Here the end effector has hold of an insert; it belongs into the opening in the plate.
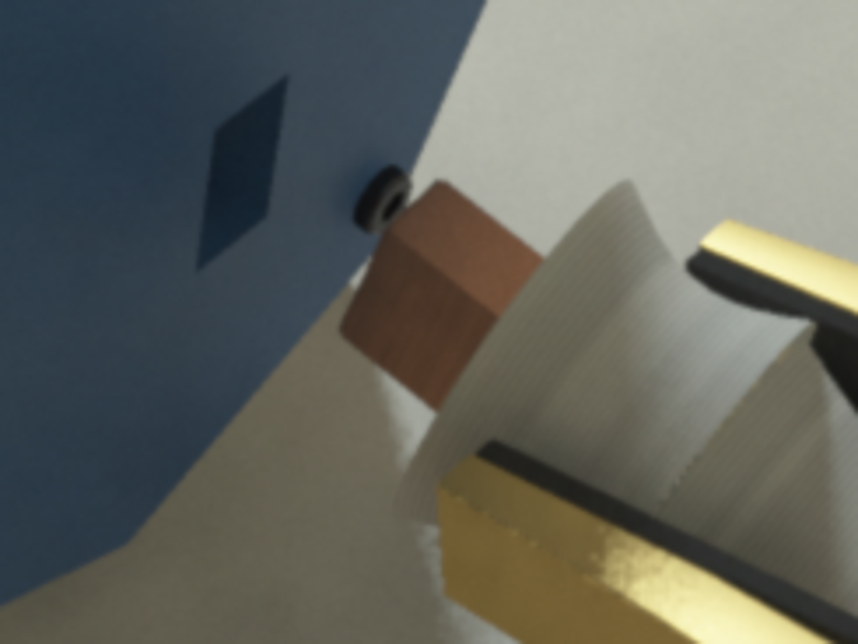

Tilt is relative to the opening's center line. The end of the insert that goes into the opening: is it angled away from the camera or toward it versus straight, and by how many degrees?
Toward the camera, 10°

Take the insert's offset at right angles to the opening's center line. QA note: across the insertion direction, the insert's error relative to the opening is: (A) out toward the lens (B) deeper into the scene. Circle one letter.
B

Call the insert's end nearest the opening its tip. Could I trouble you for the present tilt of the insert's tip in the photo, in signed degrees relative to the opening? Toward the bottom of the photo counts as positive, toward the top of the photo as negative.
-4°
